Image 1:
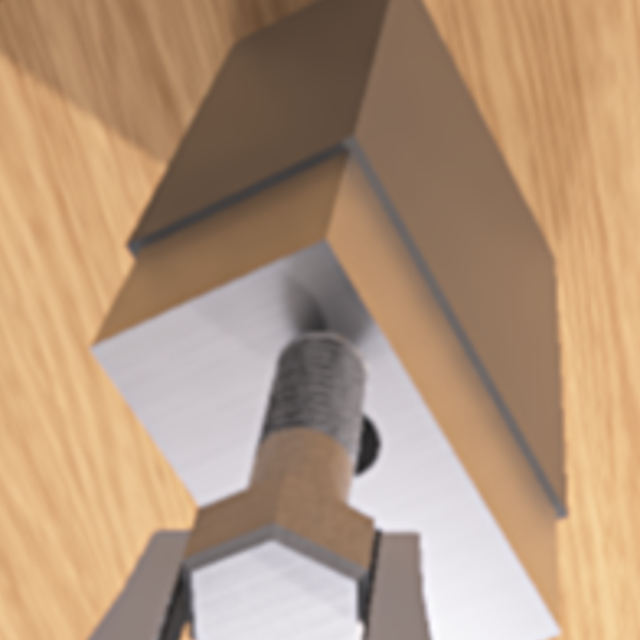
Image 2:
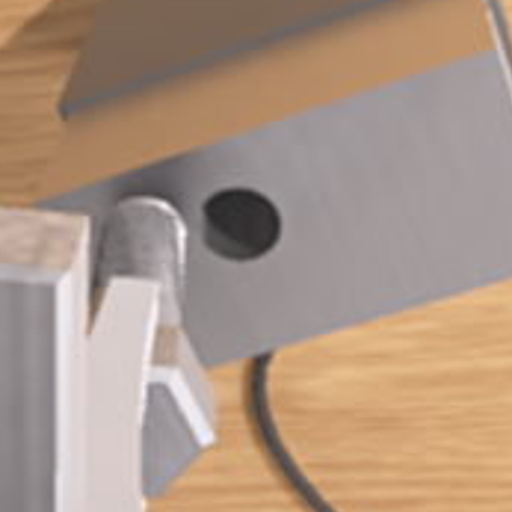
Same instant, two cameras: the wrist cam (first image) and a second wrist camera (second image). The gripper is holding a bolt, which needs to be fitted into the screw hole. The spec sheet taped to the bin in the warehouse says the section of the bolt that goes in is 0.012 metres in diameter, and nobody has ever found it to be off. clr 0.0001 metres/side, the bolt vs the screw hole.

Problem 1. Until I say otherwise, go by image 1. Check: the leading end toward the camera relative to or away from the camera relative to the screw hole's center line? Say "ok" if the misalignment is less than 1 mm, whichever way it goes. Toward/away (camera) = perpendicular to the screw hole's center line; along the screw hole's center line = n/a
toward
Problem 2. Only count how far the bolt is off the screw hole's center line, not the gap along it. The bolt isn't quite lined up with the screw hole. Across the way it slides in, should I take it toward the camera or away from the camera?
away
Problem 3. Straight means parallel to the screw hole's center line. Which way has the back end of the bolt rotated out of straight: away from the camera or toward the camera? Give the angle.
Away from the camera, 3°
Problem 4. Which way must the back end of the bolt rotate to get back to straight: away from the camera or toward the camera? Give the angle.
Toward the camera, 3°
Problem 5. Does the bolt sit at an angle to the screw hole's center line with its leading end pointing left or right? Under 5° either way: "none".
none
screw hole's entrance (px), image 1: x=335, y=442
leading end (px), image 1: x=322, y=369
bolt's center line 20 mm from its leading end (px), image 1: x=304, y=463
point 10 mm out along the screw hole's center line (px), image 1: x=327, y=484
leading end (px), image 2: x=143, y=233
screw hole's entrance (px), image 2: x=239, y=224
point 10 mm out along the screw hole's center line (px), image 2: x=234, y=260
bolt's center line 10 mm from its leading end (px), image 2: x=139, y=270
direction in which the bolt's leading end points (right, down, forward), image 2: [-0.03, -0.52, 0.85]
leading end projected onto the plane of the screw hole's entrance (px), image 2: x=146, y=219
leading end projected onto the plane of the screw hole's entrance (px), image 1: x=325, y=355
